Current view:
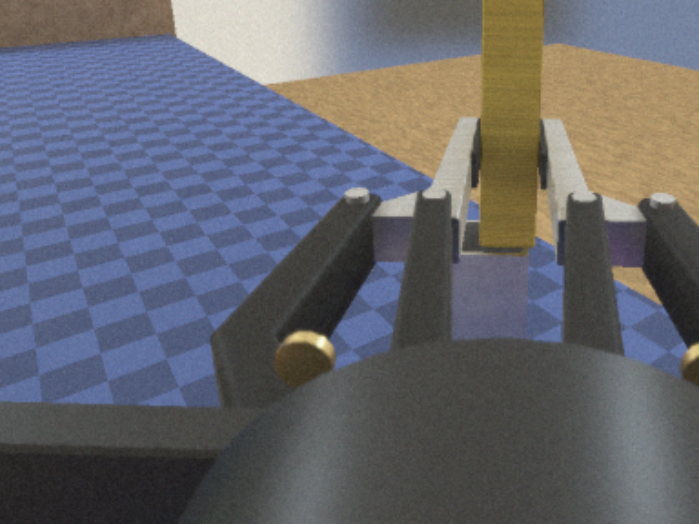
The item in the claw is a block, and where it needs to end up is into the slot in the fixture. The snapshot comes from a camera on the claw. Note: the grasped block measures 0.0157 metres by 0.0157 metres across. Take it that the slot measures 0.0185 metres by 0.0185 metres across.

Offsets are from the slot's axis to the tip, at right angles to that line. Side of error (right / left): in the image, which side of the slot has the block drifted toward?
Right
